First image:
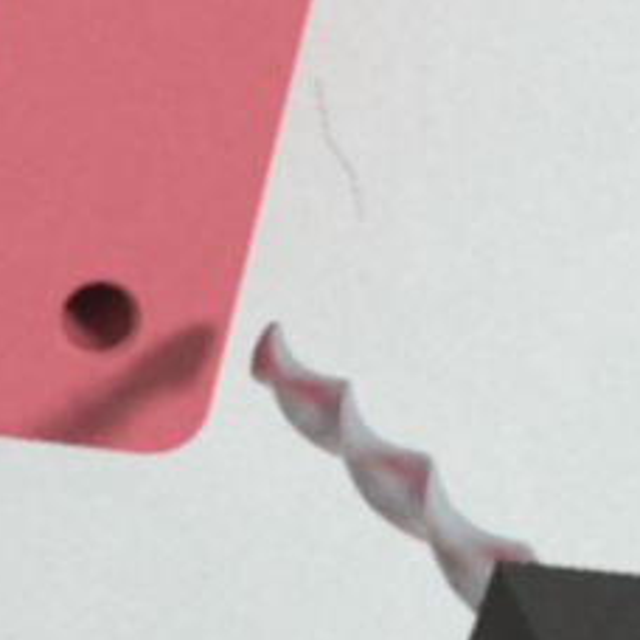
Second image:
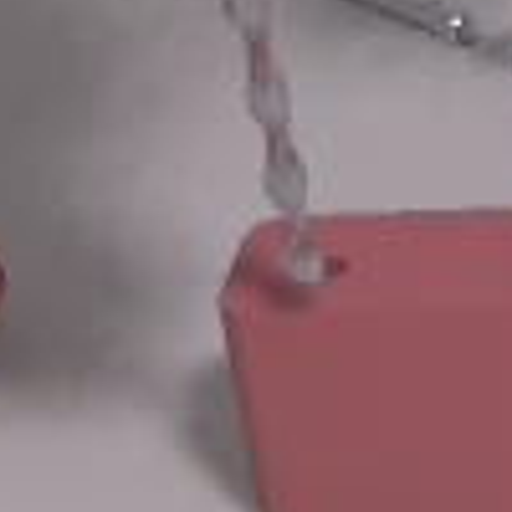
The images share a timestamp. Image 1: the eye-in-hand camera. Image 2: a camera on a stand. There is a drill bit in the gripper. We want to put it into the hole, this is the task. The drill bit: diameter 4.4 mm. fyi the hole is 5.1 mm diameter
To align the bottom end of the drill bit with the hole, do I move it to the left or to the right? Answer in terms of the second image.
Right
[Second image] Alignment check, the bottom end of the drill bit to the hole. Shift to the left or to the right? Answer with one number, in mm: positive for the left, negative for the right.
-1.8
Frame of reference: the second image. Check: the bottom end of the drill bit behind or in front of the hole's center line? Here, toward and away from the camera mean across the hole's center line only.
In front
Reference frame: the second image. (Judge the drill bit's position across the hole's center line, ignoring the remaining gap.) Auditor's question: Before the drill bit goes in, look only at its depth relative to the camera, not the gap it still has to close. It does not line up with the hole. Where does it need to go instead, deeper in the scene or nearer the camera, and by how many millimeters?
Deeper in the scene, 10.7 mm
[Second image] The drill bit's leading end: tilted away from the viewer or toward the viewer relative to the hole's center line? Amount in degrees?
13° away
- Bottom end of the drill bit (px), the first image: (266, 351)
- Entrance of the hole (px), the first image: (97, 320)
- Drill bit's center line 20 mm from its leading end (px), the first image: (402, 483)
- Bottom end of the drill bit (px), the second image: (303, 274)
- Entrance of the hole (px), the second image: (320, 265)
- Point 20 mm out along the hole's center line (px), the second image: (289, 93)
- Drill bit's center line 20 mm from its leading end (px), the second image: (272, 123)
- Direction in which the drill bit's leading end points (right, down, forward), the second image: [0.15, 0.73, 0.67]
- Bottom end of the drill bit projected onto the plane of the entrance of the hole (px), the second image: (312, 319)
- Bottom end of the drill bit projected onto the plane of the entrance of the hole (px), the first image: (255, 320)
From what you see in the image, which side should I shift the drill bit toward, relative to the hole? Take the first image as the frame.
The left
